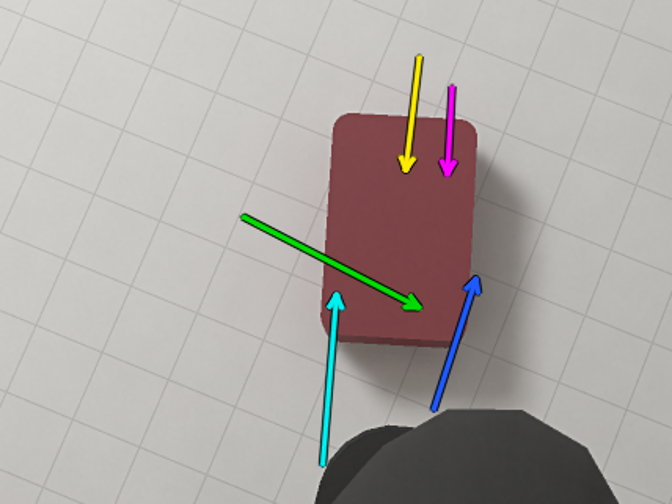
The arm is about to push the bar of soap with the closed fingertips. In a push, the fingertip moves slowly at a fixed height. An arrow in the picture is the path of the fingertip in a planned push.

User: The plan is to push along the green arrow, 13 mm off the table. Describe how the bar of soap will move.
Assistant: It slides, and turns counterclockwise by about 40° (seen from above).
